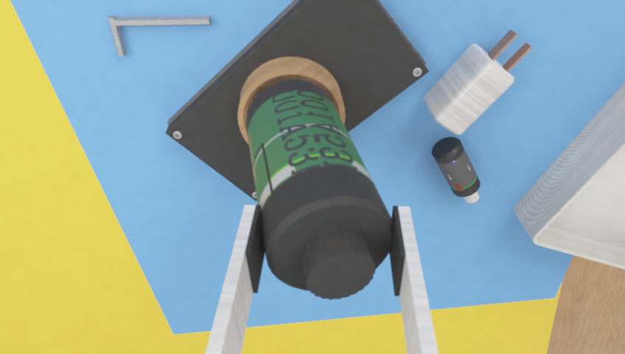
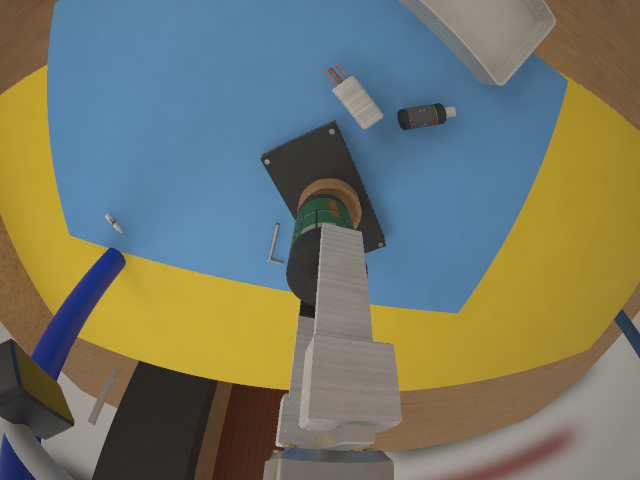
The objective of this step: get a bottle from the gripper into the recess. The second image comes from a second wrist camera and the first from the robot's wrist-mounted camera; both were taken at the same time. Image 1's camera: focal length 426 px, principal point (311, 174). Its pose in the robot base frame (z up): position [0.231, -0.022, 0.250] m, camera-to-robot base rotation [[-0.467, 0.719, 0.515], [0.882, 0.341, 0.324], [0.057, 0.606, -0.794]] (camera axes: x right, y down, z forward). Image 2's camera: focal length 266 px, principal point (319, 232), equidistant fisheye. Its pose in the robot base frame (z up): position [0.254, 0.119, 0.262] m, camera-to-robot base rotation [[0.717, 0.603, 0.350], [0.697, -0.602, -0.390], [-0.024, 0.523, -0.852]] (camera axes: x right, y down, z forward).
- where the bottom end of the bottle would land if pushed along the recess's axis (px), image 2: (323, 213)
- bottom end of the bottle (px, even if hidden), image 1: (290, 119)
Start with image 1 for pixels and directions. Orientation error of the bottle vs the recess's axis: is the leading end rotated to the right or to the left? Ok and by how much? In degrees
8° left
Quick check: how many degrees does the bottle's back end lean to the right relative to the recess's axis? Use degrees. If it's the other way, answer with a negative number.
+8
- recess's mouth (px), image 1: (291, 119)
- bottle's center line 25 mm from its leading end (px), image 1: (298, 144)
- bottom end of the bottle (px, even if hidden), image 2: (323, 218)
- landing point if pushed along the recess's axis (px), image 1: (290, 110)
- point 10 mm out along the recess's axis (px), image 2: (329, 219)
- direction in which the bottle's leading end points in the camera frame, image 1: [-0.20, -0.59, 0.78]
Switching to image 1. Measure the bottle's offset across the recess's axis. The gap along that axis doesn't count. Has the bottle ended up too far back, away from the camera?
No
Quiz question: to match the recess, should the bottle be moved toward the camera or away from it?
Away from it
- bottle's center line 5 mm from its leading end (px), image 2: (323, 220)
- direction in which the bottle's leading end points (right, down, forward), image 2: [-0.01, -0.40, 0.92]
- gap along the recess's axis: 10.6 mm
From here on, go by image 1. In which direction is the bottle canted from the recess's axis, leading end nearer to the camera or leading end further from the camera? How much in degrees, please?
0°
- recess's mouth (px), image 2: (329, 214)
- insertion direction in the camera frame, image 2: [0.02, -0.52, 0.85]
